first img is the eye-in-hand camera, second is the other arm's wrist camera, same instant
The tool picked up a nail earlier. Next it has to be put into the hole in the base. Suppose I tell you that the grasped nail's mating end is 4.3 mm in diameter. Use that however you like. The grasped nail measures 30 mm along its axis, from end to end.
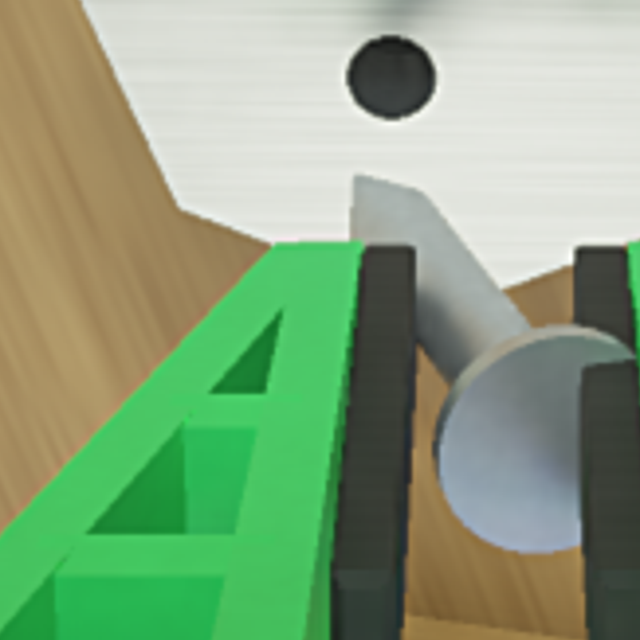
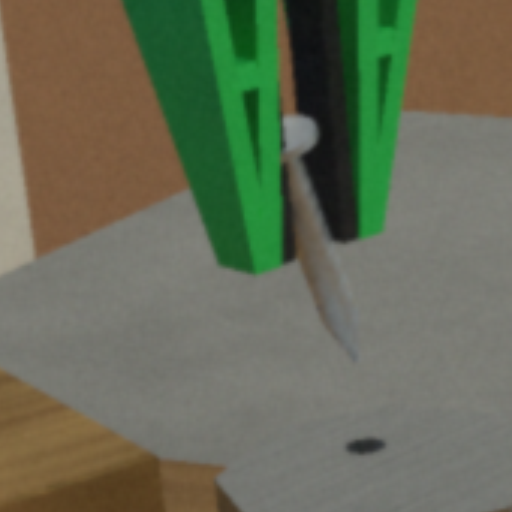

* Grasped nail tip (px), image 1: (358, 179)
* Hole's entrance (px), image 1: (391, 78)
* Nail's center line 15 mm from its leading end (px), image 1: (446, 299)
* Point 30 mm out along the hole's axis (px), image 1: (369, 318)
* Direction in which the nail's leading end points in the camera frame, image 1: [-0.30, -0.35, 0.89]
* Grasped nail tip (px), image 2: (356, 360)
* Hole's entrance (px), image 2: (365, 446)
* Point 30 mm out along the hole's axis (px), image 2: (342, 199)
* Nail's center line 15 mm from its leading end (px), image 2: (316, 253)
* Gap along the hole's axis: 0.99 cm
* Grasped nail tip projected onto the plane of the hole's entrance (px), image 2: (363, 439)
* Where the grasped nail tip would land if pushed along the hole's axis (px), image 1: (365, 108)
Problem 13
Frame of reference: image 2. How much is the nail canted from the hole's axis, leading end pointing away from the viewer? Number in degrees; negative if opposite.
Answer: +11.6
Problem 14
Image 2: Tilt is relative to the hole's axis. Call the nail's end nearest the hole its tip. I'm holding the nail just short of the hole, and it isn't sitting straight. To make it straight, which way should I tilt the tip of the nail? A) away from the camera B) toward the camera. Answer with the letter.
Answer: B
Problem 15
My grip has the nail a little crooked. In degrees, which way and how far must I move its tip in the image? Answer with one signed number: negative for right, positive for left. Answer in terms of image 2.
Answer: 13.0°
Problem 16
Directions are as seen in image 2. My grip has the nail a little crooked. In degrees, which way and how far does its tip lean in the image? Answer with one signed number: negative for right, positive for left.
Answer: -13.0°
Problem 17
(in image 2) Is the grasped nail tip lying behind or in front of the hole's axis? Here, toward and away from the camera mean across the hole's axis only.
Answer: Behind
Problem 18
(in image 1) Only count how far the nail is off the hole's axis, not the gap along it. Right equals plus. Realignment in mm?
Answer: 1.1 mm
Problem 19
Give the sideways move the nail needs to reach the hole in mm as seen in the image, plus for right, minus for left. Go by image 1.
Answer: +1.1 mm
